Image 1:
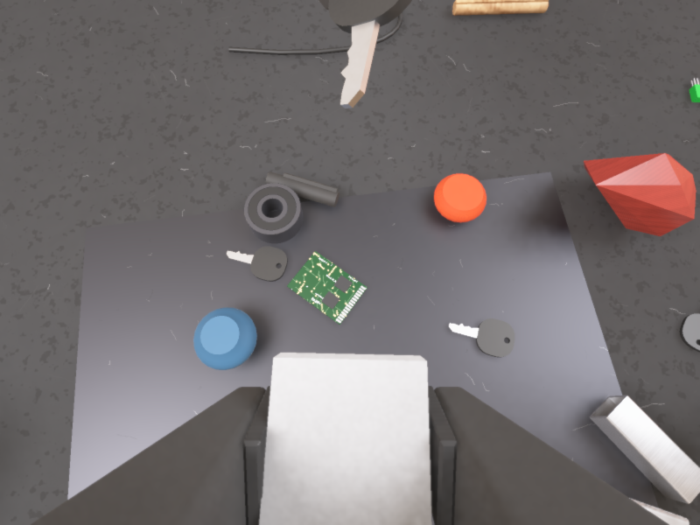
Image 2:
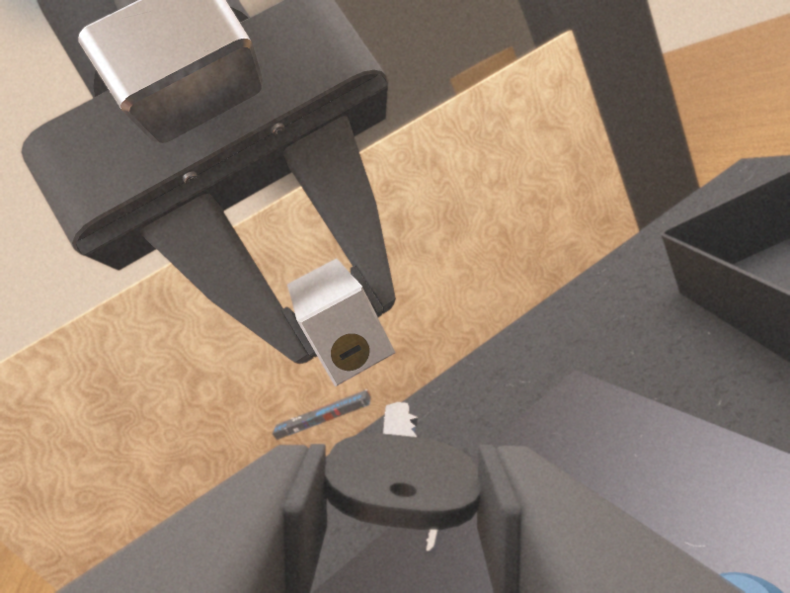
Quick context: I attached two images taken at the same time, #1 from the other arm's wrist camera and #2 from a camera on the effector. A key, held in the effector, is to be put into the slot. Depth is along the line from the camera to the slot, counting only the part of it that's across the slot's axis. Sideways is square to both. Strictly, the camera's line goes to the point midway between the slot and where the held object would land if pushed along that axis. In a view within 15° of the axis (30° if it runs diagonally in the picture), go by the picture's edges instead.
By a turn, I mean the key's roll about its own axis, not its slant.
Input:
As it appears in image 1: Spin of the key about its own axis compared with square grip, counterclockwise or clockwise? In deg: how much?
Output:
Counterclockwise, 6°
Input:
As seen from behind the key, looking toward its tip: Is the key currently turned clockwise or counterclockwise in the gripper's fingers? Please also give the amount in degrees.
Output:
Clockwise, 6°
